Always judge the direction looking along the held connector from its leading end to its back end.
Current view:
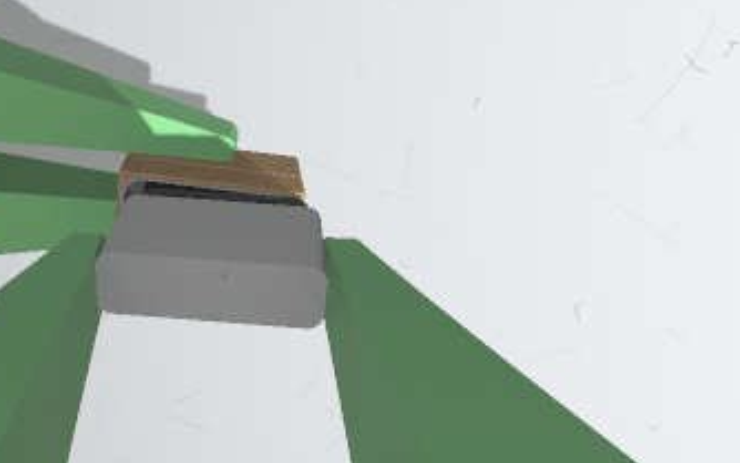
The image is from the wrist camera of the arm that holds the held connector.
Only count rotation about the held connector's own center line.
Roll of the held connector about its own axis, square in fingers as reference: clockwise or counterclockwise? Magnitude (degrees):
2 degrees counterclockwise
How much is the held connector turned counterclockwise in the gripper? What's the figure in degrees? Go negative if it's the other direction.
2
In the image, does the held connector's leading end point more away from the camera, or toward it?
Away
